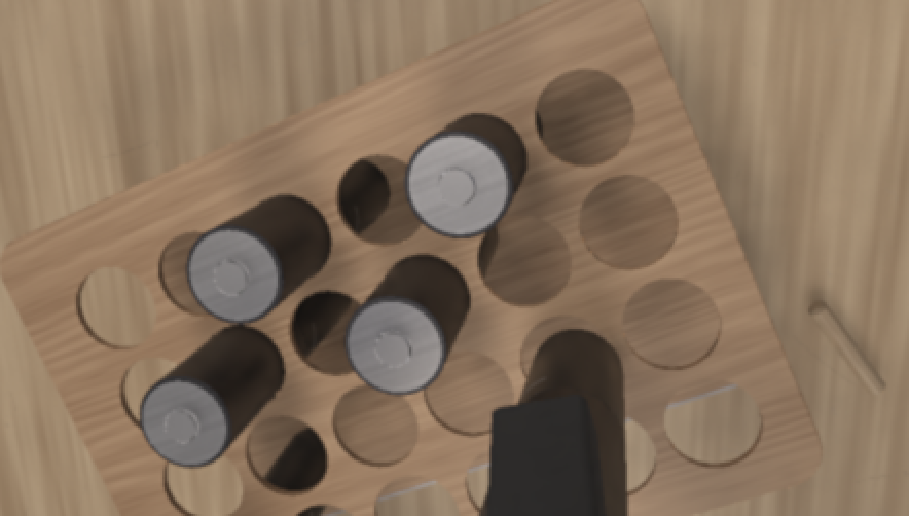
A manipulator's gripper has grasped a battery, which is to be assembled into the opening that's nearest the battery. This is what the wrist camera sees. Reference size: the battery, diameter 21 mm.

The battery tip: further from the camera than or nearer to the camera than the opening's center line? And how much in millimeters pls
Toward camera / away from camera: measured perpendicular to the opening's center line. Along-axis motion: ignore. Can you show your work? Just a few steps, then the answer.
Tip at [577, 374], opening at [566, 360]
Gap along the axis ≈ 1.5 mm
Pushed straight in, it lands at [577, 370]
Its miss has a component of 9.1 px further from the camera
Scale that way ≈ 4.07 px/mm
Offset = 9.1 / 4.07 = 2.2 mm
=> Further, 2.2 mm
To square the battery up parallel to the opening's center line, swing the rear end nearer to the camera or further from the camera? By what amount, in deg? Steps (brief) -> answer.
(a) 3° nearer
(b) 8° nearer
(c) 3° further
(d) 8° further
Tip at [577, 374]
10 mm back along its center line: [574, 391]
If it were straight, that would be at [575, 398]
The difference has a component of 6.1 px nearer to the camera
At about 4.37 px/mm, that's 6.1 / 4.37 = 1.4 mm
Its rear end leans asin(1.4 / 10) = 8° that way, so its tip points further from the camera
=> d
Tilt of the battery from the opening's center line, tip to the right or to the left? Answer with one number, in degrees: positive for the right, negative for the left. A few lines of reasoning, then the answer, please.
Tip at [577, 374]
10 mm back along its center line: [574, 391]
If it were straight, that would be at [575, 398]
The difference has a component of 1.8 px to the left
At about 4.74 px/mm, that's 1.8 / 4.74 = 0.4 mm
Its rear end leans asin(0.4 / 10) = 2° that way, so its tip points to the right
=> 2
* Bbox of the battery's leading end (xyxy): [531, 328, 623, 420]
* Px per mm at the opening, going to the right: 4.4
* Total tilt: 8°
